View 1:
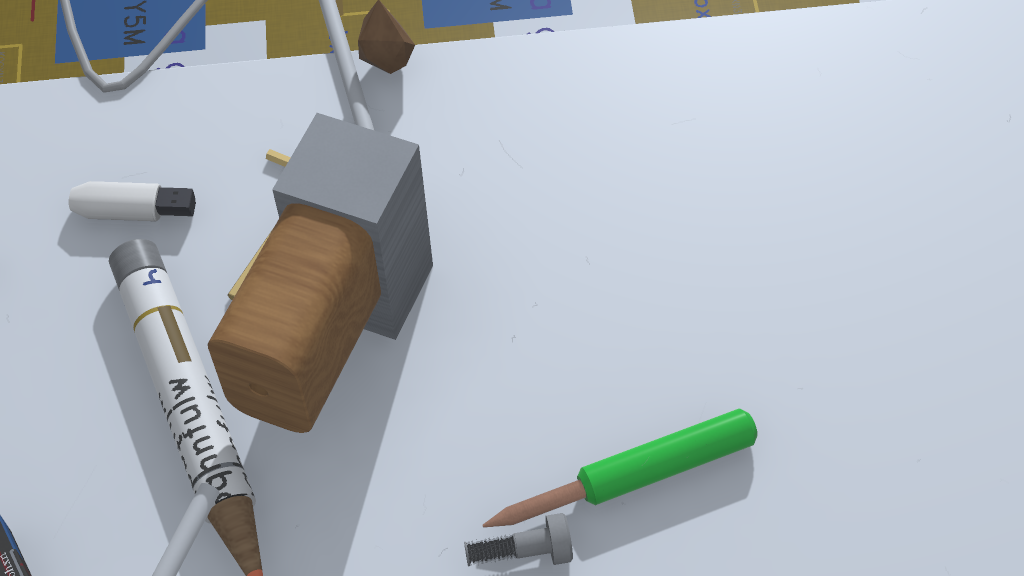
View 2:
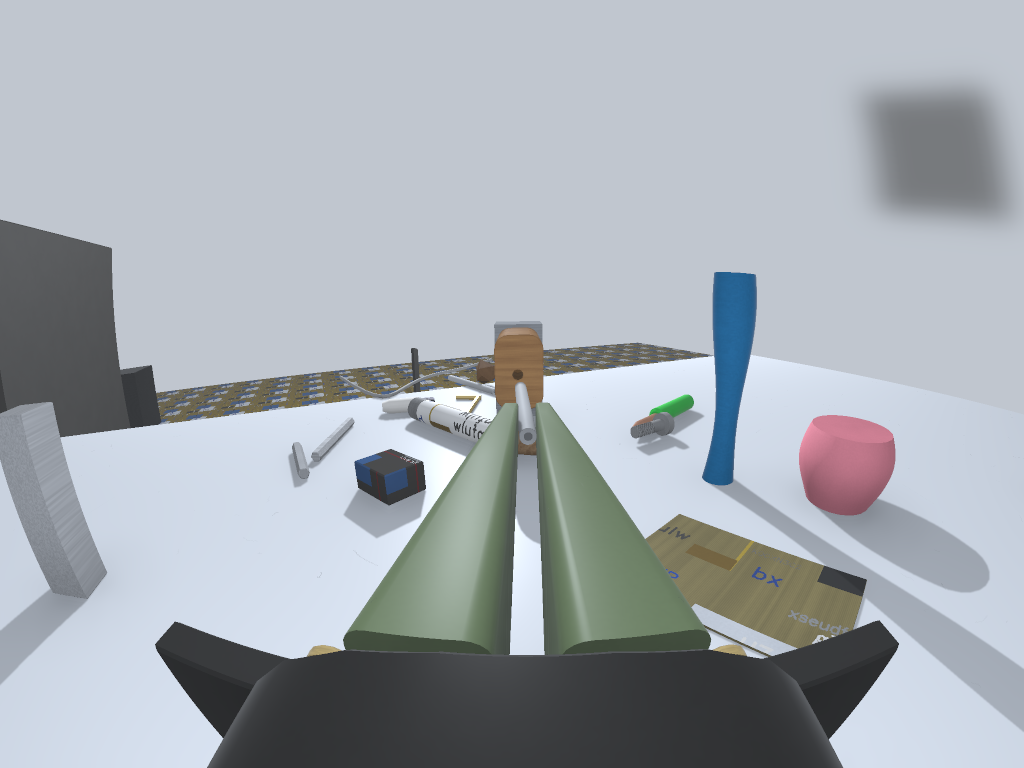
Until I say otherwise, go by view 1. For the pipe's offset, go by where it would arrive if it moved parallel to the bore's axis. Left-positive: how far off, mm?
-1.4 mm

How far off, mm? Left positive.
-1.4 mm

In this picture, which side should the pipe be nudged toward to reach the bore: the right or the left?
It should be nudged toward the left.

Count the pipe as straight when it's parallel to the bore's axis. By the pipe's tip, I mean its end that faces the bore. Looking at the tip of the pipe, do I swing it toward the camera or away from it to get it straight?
Toward

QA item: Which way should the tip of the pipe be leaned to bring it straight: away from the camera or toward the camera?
The tip should be leaned 2° toward the camera.
